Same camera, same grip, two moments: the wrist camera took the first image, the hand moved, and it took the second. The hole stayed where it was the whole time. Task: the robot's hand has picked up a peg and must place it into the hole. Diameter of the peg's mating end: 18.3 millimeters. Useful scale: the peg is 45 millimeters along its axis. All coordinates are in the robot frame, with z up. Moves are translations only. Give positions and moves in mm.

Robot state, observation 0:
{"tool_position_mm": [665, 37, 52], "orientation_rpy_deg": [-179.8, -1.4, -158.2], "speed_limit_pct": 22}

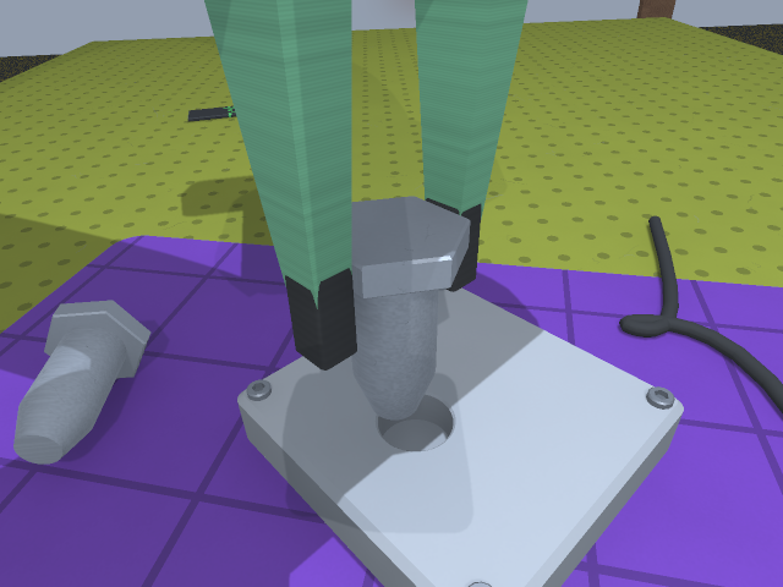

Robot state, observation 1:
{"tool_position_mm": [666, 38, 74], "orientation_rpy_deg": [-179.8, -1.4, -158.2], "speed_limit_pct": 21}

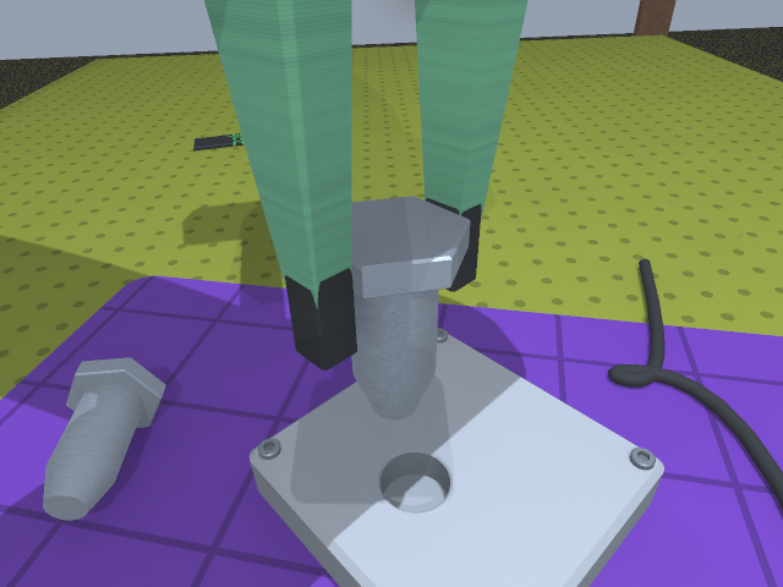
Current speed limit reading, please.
21%

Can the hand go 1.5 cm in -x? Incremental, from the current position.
[-15, 0, 0]
